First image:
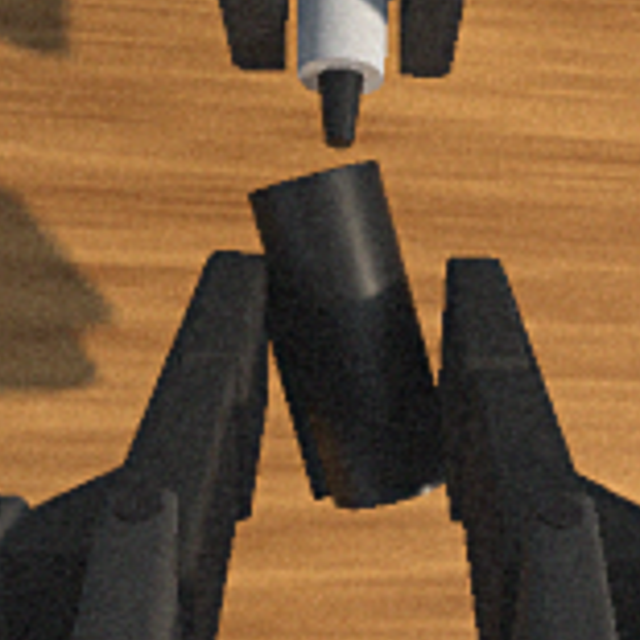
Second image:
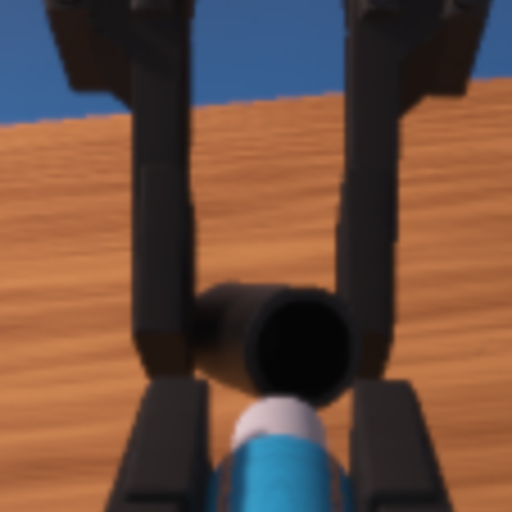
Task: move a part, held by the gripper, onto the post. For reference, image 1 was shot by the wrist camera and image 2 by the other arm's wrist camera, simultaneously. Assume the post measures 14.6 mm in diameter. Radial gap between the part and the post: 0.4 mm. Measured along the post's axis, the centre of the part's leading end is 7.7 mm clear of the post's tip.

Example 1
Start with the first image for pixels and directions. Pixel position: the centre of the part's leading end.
(312, 176)
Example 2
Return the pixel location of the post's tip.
(339, 143)
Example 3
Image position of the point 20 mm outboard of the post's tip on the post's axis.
(335, 269)
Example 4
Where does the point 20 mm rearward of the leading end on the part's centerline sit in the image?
(348, 309)
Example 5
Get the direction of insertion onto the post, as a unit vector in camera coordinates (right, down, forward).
[0.01, -0.97, 0.22]
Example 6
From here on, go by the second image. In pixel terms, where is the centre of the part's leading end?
(304, 349)
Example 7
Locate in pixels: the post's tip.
(280, 405)
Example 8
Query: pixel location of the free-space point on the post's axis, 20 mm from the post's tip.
(281, 351)
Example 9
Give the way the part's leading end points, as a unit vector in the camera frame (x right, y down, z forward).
[0.29, 0.16, -0.94]
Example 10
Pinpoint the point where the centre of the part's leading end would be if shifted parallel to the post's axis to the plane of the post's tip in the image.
(305, 370)
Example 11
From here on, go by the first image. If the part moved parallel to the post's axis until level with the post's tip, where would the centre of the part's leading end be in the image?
(313, 127)
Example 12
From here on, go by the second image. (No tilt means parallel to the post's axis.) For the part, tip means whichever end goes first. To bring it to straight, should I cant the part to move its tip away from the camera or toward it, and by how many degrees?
Tip away from the camera, 19.1°
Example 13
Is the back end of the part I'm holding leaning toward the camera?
No.
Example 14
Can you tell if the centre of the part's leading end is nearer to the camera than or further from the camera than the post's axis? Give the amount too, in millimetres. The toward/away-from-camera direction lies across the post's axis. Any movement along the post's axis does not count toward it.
Nearer, 6 mm
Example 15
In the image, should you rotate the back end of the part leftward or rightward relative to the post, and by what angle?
Rightward, 16.6°
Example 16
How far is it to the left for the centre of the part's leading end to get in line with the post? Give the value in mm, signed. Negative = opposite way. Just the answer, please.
4
